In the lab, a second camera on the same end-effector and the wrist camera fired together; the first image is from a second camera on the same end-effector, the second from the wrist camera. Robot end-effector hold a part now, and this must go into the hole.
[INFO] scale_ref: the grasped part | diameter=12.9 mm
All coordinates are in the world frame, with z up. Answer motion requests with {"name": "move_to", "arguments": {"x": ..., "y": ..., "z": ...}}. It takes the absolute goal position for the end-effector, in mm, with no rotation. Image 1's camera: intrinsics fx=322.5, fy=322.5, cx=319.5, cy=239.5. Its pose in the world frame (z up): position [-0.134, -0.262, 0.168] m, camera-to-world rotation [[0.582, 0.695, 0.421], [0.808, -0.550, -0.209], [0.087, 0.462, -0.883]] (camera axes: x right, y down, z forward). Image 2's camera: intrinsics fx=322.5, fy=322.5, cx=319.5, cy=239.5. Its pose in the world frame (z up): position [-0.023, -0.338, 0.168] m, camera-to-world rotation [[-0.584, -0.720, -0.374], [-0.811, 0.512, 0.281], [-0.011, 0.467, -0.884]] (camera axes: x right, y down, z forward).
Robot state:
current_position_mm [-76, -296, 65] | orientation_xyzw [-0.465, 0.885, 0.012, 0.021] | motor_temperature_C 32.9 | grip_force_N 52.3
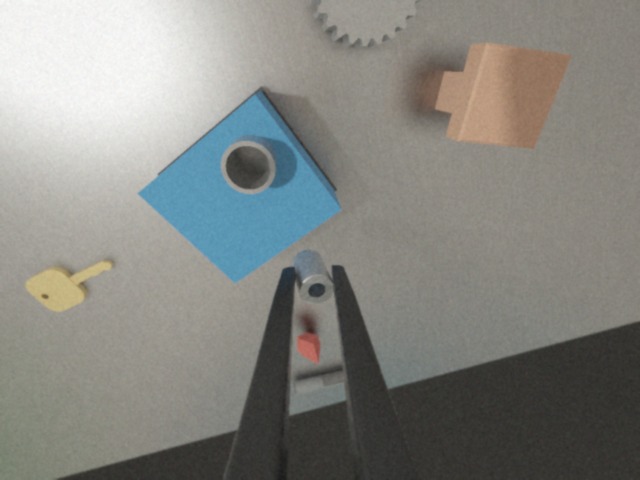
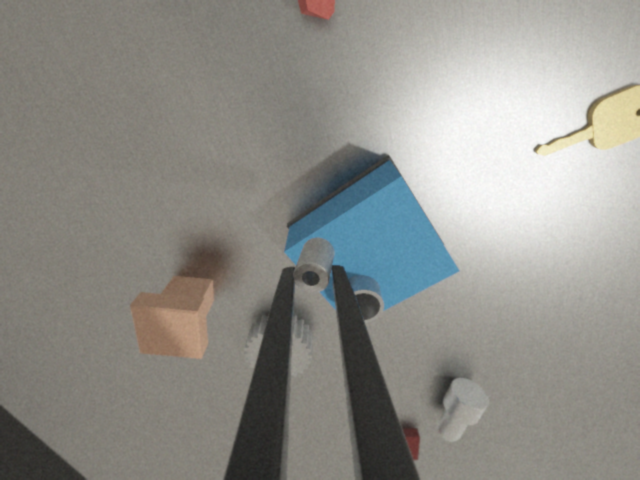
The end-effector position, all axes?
[-76, -296, 65]
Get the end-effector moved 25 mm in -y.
{"name": "move_to", "arguments": {"x": -76, "y": -321, "z": 65}}
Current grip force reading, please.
52.3 N
